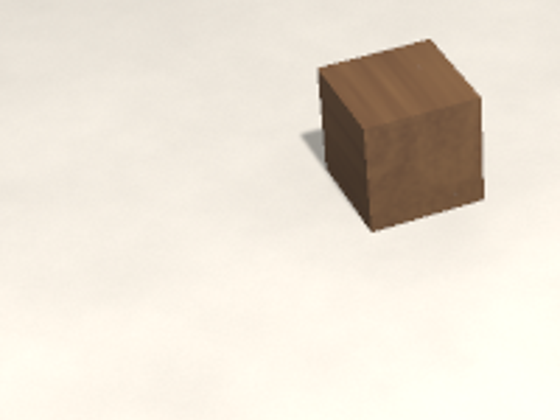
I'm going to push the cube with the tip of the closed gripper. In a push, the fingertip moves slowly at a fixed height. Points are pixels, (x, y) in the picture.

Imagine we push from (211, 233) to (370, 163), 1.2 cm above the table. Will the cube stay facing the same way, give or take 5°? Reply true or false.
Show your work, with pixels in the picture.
In the picture, it goes mostly right.
The center of mass is at (401, 134). Projected to the push's height, it's at (402, 148).
The push's line passes through the center of mass.
Pushing right, through the center of mass, slides it with almost no turn.
Answer: true
